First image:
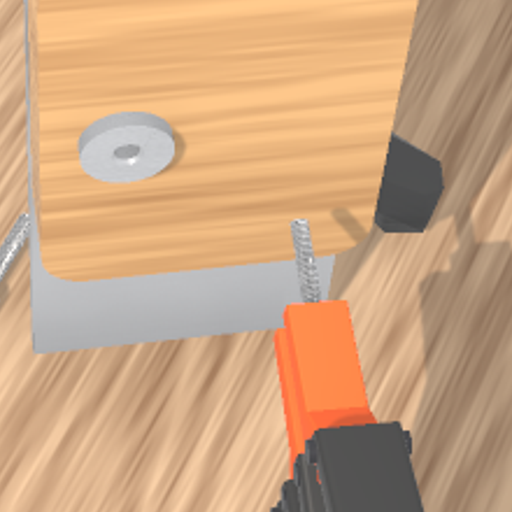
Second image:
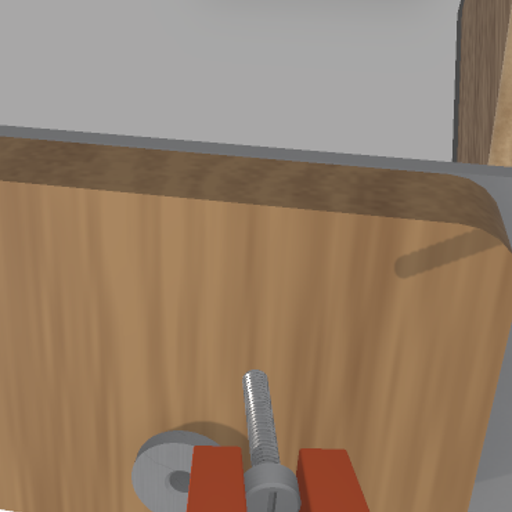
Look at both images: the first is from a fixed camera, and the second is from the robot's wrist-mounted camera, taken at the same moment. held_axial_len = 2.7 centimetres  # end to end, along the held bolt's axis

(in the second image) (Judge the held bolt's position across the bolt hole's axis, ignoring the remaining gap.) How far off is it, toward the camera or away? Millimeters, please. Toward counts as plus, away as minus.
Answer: +36.6 mm

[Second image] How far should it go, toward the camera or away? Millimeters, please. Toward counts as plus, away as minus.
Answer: -36.6 mm

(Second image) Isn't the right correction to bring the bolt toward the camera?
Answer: No

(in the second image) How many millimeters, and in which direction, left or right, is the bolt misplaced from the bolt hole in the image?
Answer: 7.4 mm, right

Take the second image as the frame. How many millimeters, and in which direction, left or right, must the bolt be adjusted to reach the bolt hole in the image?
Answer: 7.4 mm, left

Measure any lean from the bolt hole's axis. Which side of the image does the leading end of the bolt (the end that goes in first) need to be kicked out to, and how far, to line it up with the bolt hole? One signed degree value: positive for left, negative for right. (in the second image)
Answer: -11.6°

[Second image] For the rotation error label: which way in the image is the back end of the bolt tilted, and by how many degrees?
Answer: Right, 11.6°
